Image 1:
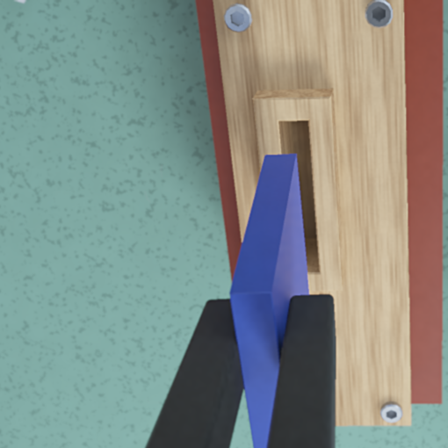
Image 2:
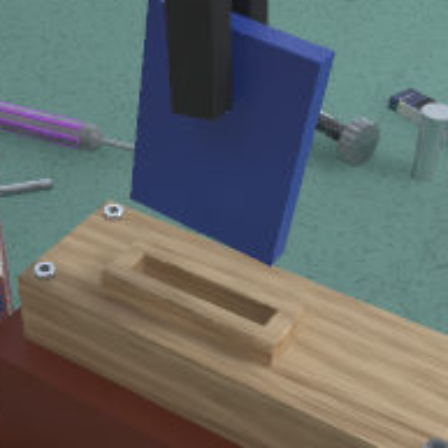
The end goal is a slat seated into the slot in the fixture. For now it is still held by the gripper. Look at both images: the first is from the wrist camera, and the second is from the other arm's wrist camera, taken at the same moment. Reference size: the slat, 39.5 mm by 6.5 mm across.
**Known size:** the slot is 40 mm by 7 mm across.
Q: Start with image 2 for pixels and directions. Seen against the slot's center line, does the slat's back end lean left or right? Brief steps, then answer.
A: Leading end at [205, 225]
50 mm back along its center line: [239, 26]
If it were straight, that would be at [215, 23]
The difference has a component of 23.9 px right
At about 5.03 px/mm, that's 23.9 / 5.03 = 4.8 mm
Its back end leans asin(4.8 / 50) = 6° that way, so its leading end points left
Answer: right

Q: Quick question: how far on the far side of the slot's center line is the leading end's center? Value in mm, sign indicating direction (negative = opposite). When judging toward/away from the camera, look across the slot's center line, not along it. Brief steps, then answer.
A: Image 2: leading end at [205, 225], slot at [201, 287]
Image 1: leading end at [289, 235], slot at [299, 200]
Let g be the gap along the axis, d the offset away from image 2's camera, and s the offset to the right in image 2
s ≈ 0.0 mm
In image 2 it looks 14.8 mm out along the axis: 0.76 g + 0.66 d = 14.8
In image 1 it looks 8.1 mm out along the axis: 0.41 g - 0.69 d + 0.59 s = 8.1
Solving: g = 19.6 mm, d = -0.1 mm
Answer: -0.1
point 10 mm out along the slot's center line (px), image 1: [294, 217]
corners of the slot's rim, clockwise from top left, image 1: [278, 121], [308, 120], [319, 273], [291, 273]
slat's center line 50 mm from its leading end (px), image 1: [264, 388]
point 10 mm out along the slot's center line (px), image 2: [203, 257]
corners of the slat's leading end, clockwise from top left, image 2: [129, 199], [144, 187], [283, 253], [270, 267]
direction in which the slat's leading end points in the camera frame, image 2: [-0.09, 0.69, 0.72]
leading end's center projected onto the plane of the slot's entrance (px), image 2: [202, 287]
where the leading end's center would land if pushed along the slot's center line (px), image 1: [299, 200]
